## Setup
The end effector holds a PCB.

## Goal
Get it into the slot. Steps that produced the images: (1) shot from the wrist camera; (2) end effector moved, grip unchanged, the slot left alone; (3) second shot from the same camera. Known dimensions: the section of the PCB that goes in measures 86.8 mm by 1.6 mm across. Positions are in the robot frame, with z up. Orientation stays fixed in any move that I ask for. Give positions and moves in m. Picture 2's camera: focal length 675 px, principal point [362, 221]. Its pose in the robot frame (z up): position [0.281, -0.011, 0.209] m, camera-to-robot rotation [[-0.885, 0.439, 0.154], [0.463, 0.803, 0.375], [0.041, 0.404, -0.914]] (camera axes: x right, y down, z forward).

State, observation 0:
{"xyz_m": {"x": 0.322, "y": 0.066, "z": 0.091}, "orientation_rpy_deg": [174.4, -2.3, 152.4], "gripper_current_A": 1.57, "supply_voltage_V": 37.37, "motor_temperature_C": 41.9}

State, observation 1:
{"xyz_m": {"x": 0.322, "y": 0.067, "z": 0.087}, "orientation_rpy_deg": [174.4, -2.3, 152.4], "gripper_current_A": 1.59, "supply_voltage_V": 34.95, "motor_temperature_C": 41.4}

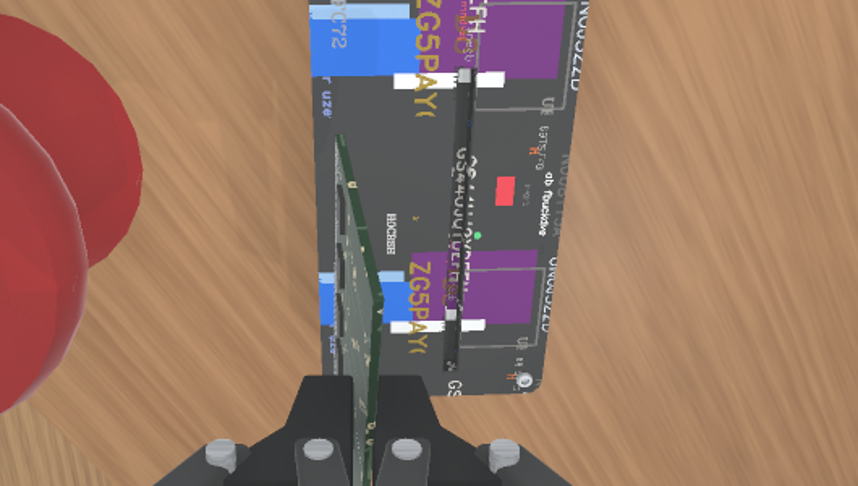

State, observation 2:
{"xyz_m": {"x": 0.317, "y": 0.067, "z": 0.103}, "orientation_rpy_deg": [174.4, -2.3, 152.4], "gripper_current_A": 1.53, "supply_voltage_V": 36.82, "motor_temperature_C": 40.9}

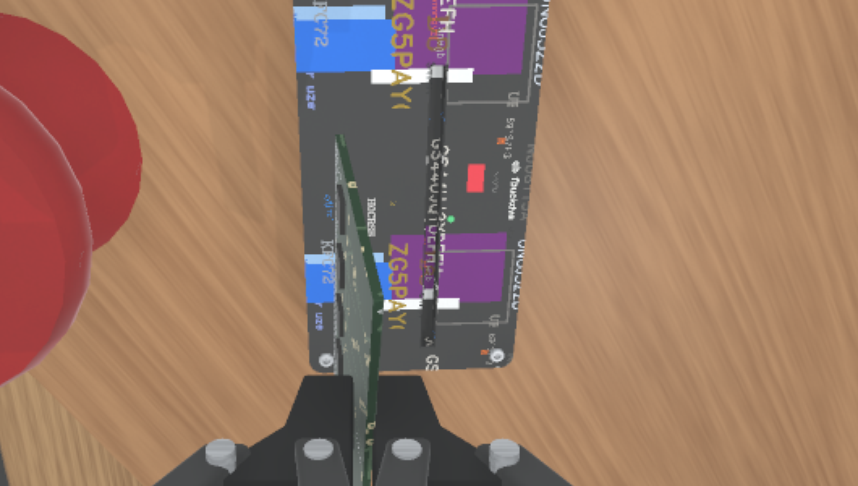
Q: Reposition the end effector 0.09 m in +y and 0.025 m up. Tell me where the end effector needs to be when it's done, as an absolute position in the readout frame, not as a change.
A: {"x": 0.317, "y": 0.157, "z": 0.128}
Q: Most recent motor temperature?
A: 40.9 C
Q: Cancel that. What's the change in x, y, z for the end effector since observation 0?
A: {"x": -0.005, "y": 0.001, "z": 0.012}
